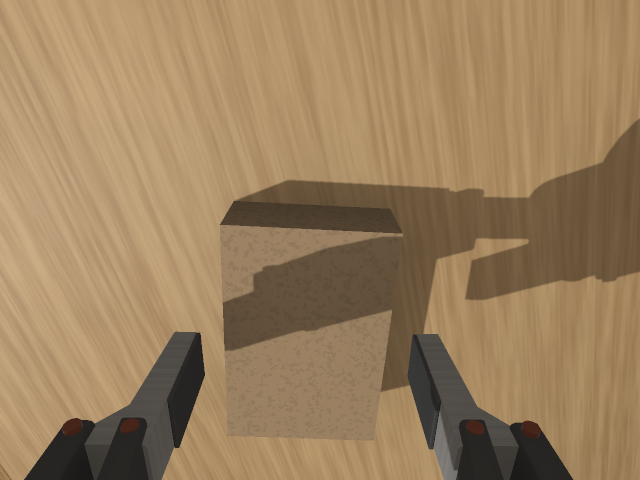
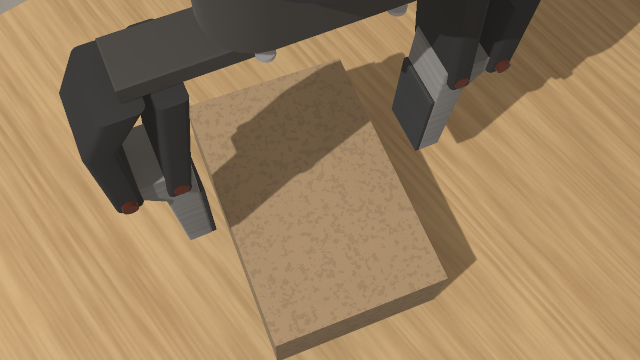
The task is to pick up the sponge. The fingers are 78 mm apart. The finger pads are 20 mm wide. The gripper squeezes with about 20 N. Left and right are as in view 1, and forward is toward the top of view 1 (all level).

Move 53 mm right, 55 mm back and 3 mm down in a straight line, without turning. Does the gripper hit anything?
No
